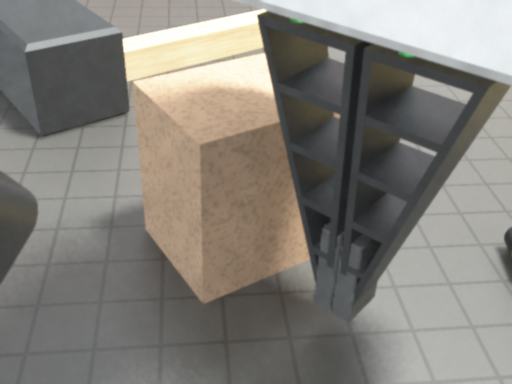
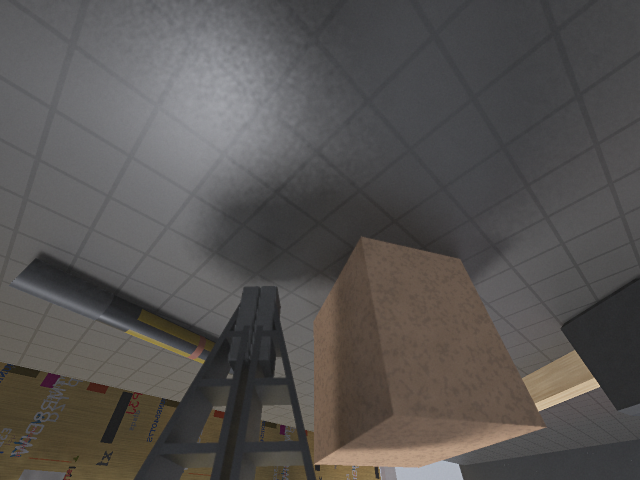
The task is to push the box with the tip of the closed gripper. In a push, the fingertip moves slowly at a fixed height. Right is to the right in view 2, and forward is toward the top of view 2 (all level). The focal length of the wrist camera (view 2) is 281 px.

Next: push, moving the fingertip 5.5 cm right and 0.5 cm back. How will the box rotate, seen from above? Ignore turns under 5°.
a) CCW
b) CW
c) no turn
b
